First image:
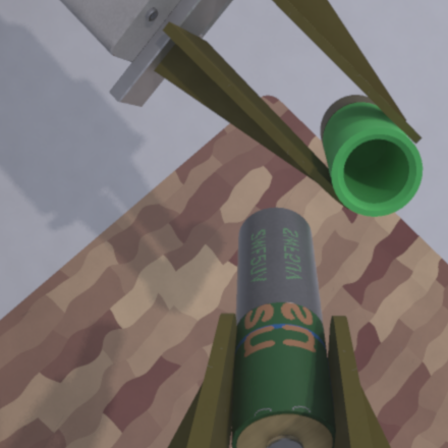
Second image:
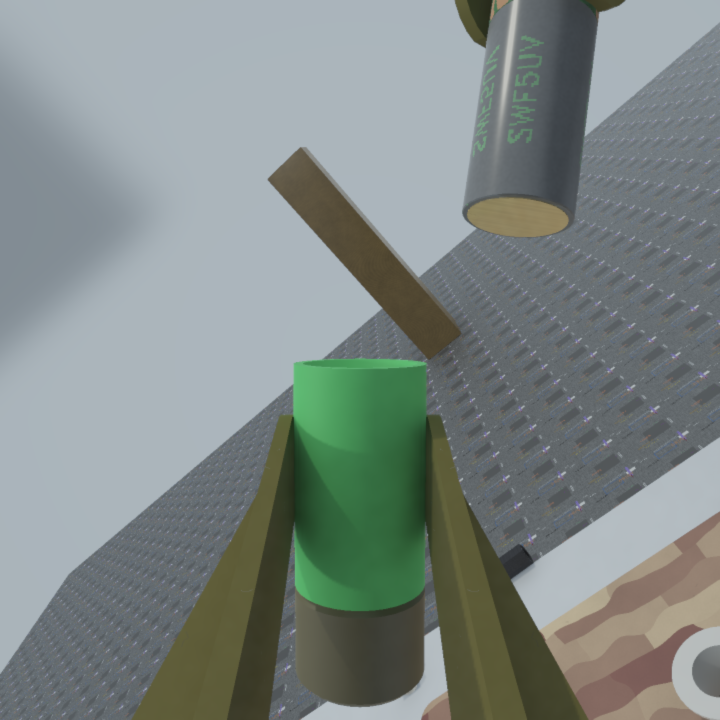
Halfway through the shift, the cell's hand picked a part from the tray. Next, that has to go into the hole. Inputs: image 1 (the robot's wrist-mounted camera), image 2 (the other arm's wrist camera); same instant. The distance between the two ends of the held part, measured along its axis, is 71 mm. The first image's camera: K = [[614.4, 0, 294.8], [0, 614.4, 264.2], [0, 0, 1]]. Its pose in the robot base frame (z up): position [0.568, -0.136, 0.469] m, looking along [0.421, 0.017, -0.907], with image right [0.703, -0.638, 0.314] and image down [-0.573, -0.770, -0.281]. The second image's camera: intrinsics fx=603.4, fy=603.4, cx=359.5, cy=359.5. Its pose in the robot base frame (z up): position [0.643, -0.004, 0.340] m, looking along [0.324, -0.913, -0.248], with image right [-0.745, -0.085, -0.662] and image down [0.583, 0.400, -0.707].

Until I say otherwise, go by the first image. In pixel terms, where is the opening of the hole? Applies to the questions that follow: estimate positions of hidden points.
[377, 173]
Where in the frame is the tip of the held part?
[275, 237]
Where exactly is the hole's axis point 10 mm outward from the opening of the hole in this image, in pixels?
[381, 182]
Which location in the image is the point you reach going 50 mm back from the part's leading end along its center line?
[281, 368]
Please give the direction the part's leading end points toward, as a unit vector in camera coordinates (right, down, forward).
[-0.05, -0.62, 0.78]
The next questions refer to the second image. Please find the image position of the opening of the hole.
[360, 363]
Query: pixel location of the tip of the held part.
[516, 219]
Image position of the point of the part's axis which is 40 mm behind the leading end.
[541, 29]
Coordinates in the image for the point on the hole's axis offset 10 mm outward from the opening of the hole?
[360, 318]
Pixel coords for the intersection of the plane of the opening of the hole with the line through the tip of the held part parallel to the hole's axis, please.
[514, 369]
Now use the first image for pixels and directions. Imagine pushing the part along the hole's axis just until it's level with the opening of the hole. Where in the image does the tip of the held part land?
[276, 205]
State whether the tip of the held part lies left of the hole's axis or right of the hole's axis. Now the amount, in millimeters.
Left, 34.2 mm
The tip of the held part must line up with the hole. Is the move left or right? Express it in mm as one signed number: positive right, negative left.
34.2
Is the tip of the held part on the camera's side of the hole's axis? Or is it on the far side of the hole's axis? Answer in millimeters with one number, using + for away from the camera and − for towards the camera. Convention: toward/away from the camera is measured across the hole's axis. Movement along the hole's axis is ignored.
3.2
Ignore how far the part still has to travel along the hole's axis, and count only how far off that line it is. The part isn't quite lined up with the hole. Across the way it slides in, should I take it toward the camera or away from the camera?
toward
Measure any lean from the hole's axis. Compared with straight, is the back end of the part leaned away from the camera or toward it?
Away from the camera
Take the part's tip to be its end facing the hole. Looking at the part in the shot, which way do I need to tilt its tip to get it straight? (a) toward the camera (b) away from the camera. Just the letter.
b
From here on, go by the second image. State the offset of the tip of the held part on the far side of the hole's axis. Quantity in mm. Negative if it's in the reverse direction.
-13.0
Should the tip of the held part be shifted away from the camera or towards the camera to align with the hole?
Away
